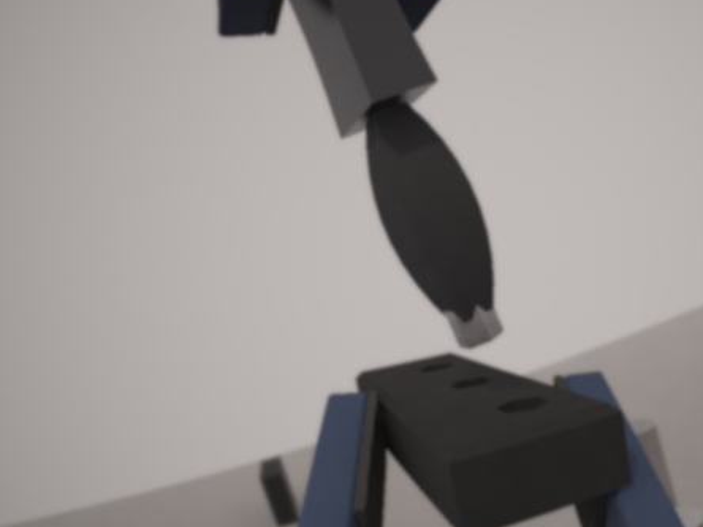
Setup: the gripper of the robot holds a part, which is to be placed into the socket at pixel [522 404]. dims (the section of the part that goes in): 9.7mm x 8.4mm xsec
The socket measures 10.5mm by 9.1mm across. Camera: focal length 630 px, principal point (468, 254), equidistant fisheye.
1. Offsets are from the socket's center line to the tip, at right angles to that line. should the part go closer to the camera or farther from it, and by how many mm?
closer to the camera, 9.9 mm
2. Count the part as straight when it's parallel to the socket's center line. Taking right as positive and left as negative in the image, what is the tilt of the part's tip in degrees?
13°
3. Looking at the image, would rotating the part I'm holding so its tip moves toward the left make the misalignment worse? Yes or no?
No
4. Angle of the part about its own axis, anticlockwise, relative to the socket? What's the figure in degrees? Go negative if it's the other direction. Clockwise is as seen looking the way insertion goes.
4
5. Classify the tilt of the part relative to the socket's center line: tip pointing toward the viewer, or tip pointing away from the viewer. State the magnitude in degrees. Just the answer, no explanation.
away, 6 deg
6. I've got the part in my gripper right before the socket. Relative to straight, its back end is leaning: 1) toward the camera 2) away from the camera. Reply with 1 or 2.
1
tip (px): (482, 339)
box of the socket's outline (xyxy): [496, 397, 548, 412]
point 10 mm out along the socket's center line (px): (513, 353)
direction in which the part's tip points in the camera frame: [0.39, 0.92, 0.10]
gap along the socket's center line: 12.2 mm
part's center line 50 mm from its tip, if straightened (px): (440, 98)
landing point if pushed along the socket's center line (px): (492, 397)
